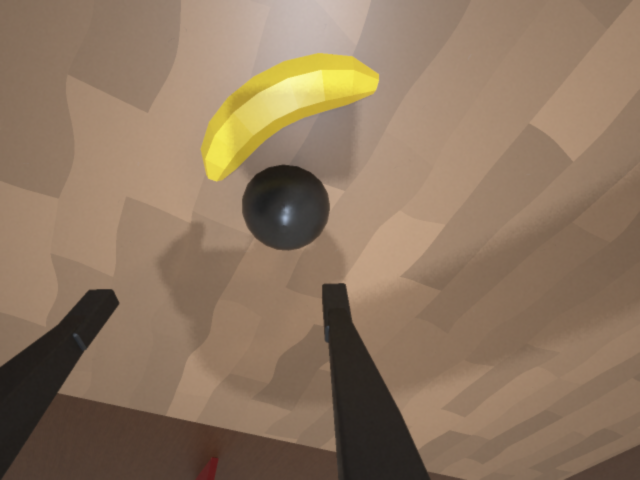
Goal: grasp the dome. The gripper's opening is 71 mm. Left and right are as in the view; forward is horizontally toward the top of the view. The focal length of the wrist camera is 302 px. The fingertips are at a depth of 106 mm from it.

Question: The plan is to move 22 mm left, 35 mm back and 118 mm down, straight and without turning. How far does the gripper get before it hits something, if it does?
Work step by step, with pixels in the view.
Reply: Path of the gripper's tip: [220, 293] to [236, 220]
Height above the table: 133 mm to 14 mm
After 106 mm, a finger hits the dome at [288, 229].
Answer: About 106 mm
